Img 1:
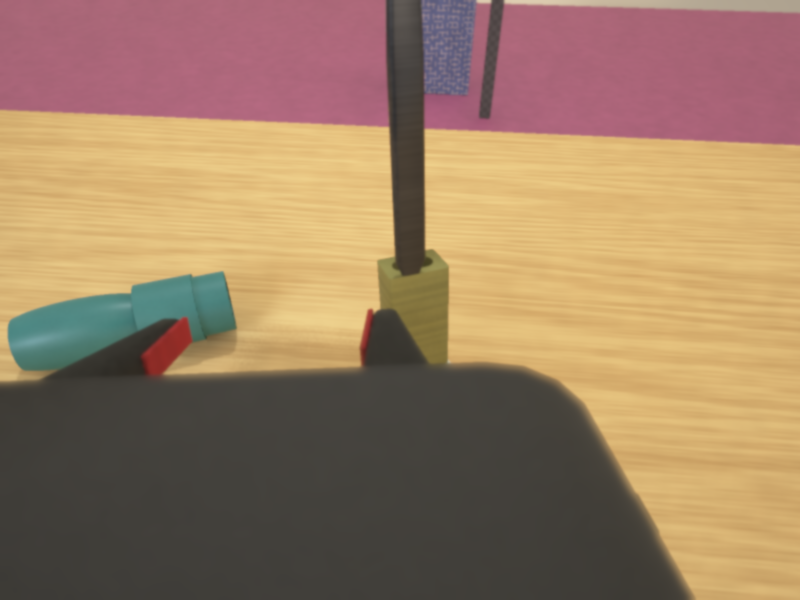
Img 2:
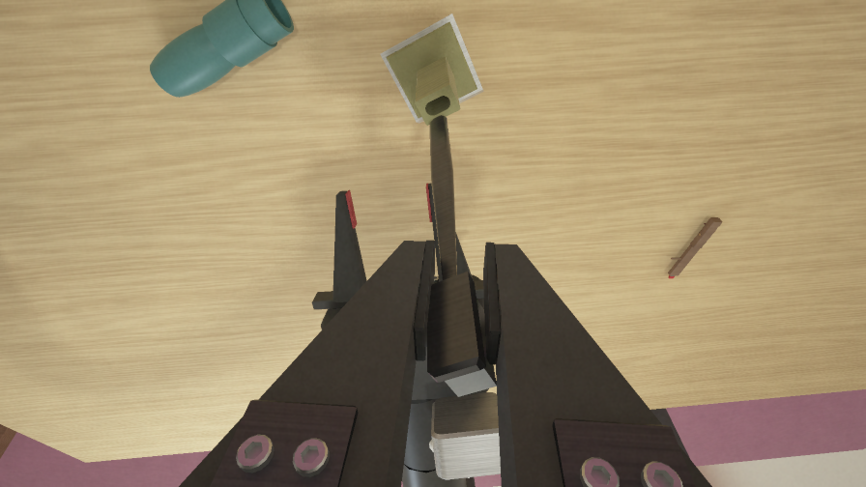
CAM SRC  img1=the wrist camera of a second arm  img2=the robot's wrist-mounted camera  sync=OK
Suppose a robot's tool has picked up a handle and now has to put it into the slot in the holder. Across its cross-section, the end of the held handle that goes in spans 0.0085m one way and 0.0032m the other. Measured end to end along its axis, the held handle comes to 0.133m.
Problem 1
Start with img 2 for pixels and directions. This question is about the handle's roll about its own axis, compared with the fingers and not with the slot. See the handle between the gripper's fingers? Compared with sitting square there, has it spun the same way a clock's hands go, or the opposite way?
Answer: It has spun the opposite way to a clock's hands, by 26°.
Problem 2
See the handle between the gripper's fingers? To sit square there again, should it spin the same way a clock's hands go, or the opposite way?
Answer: It should spin the same way as a clock's hands, by 26°.
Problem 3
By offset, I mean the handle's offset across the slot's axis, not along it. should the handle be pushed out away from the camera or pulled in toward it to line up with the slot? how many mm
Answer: pulled in toward the camera, 6 mm
